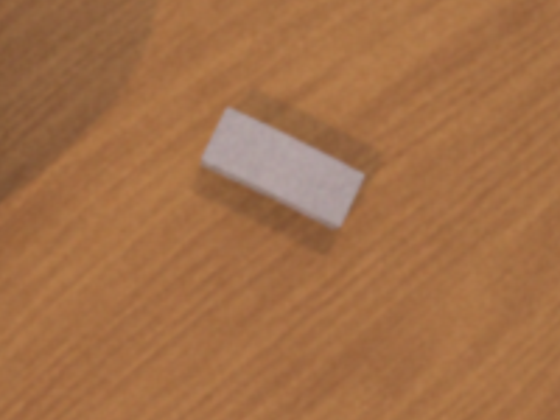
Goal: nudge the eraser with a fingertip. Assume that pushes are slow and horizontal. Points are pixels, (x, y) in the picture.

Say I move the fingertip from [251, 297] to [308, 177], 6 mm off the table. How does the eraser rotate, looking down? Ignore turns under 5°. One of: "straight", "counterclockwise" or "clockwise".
counterclockwise
